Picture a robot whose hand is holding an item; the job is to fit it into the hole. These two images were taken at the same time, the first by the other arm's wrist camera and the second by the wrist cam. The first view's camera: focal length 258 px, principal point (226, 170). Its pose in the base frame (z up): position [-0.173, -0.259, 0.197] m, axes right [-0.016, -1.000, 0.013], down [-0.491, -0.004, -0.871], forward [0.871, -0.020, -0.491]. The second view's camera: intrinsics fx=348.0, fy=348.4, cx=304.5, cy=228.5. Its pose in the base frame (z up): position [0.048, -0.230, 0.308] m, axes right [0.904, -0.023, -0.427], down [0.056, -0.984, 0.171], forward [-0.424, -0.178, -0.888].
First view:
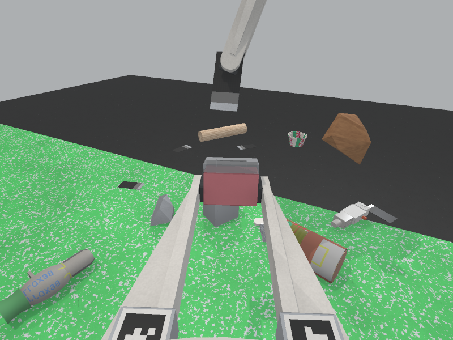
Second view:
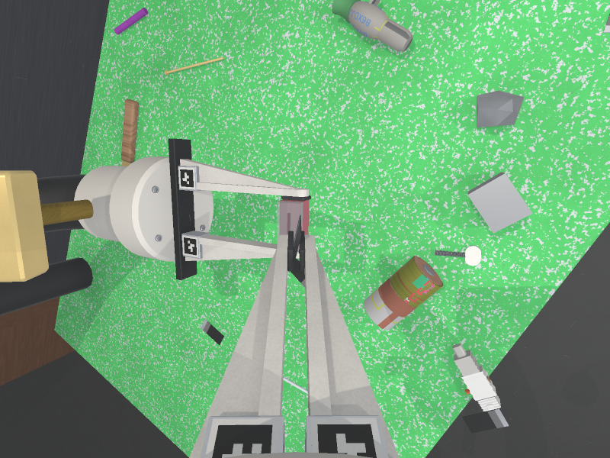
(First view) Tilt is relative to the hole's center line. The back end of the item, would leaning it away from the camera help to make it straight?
No
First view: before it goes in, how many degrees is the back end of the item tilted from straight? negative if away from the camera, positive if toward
-14°
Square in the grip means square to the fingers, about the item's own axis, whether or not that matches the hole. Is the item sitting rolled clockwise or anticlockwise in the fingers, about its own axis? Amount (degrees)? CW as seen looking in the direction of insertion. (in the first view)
12° clockwise
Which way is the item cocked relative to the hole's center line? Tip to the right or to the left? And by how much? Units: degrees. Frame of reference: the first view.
6° left
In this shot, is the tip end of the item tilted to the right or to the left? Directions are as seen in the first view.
It's tilted to the left.
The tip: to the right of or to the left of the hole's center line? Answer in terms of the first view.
Left
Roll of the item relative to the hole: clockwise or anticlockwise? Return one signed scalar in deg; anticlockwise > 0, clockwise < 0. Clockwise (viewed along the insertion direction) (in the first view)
-12
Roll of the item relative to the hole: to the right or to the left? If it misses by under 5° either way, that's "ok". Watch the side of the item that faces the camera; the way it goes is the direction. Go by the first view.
Left
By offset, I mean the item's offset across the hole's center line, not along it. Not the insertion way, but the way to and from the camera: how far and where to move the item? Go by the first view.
11.6 mm closer to the camera
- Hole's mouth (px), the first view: (231, 160)
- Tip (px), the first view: (223, 110)
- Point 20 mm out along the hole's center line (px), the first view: (232, 123)
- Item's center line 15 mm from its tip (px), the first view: (226, 83)
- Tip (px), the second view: (297, 228)
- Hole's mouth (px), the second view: (288, 227)
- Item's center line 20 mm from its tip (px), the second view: (296, 241)
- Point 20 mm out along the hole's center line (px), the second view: (278, 234)
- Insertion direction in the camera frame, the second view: [0.22, -0.19, 0.96]
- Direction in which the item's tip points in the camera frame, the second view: [-0.02, -0.29, 0.96]
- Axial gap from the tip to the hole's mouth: 26.2 mm
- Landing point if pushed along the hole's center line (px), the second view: (307, 219)
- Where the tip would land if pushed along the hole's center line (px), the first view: (222, 155)
